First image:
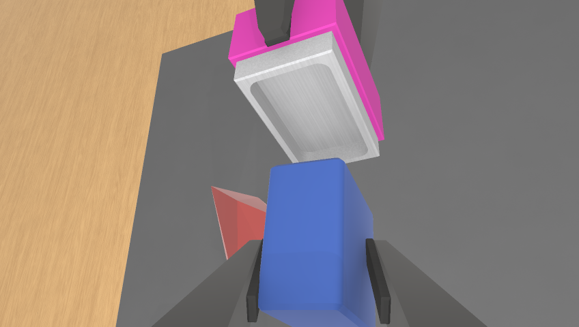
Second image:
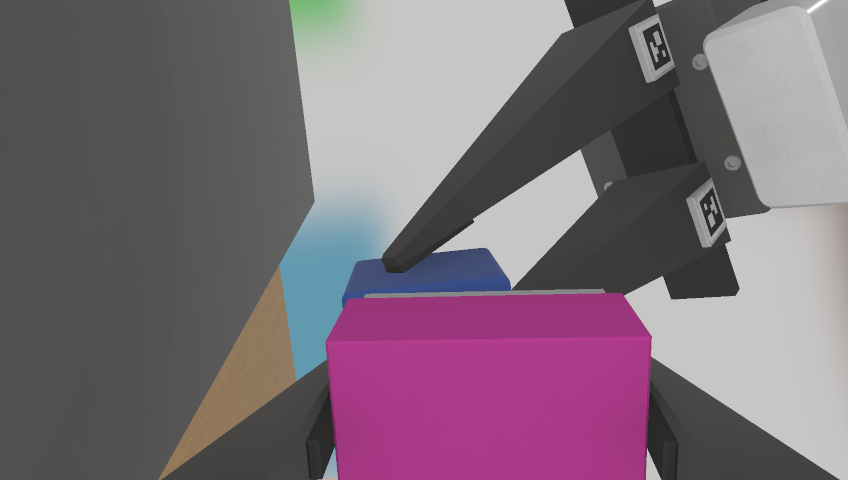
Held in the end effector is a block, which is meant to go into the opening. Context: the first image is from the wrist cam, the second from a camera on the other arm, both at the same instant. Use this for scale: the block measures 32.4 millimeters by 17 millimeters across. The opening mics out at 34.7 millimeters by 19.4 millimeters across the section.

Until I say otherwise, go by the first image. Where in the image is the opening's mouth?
(313,122)

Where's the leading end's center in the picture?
(326,191)

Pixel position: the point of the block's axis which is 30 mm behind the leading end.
(322,318)

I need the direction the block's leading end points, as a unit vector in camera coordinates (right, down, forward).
[0.07, -0.87, 0.49]

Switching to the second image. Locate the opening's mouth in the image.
(484,356)

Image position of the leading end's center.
(430,328)

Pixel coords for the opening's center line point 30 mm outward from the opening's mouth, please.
(481,296)

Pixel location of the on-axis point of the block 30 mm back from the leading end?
(425,289)

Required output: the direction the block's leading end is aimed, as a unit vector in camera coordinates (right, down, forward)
[0.03, 0.17, -0.98]

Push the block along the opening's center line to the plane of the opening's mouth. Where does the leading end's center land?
(424,359)

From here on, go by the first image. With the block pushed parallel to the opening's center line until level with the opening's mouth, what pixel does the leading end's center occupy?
(325,146)

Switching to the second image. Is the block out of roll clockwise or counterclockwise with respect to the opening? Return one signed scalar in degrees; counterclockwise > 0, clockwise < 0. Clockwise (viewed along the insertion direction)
-3

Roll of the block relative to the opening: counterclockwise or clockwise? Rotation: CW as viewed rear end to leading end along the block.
clockwise

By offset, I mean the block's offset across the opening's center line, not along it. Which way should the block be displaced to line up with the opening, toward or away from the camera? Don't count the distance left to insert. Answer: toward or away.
toward

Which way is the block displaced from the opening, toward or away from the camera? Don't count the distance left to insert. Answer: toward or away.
away

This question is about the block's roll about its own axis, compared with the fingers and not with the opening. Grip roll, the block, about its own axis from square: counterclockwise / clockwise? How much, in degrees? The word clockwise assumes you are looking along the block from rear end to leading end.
counterclockwise, 18°

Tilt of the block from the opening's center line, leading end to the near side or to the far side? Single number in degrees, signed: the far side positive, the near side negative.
-5
